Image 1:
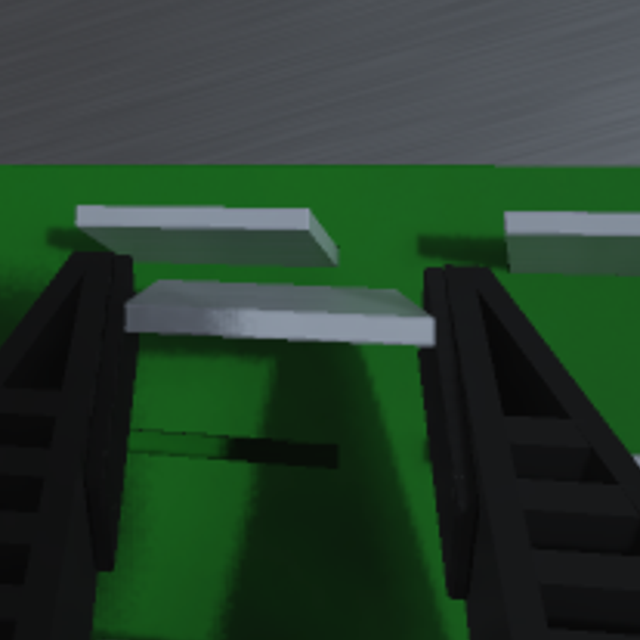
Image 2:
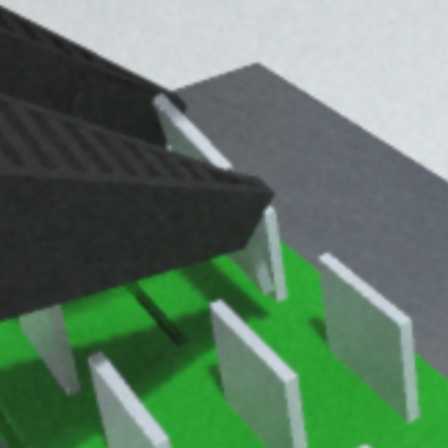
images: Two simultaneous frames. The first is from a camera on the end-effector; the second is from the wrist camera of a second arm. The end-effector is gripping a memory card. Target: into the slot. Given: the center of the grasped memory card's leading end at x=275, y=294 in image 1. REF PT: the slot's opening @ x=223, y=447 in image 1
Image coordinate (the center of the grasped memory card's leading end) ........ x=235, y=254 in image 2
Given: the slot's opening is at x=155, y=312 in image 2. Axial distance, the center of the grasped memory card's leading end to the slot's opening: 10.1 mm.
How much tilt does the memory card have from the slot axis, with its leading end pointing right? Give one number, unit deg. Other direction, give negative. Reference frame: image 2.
8
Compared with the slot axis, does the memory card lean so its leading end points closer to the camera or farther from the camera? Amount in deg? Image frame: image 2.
14° farther
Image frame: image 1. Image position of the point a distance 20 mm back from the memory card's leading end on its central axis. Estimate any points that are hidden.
x=276, y=311
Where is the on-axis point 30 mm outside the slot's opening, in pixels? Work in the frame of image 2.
x=127, y=172
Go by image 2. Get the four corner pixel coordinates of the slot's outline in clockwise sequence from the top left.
x=123, y=285, x=134, y=280, x=190, y=341, x=177, y=346
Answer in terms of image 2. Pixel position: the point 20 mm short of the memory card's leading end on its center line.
x=208, y=180
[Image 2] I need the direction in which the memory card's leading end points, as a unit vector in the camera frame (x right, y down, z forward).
[0.13, 0.74, 0.66]
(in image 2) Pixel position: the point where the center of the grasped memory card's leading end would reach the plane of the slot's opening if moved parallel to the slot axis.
x=242, y=299
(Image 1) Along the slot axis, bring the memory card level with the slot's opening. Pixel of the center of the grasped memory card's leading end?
x=293, y=310
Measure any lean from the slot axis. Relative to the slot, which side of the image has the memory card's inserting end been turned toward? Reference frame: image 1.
Left
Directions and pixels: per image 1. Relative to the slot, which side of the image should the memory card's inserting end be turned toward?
Right
